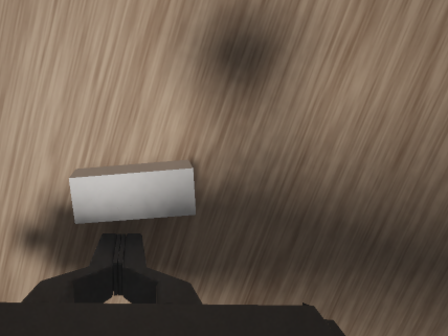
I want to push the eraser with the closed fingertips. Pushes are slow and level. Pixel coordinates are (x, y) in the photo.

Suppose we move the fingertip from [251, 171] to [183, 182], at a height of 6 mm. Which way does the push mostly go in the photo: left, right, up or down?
left

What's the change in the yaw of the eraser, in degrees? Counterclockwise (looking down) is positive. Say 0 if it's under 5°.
0
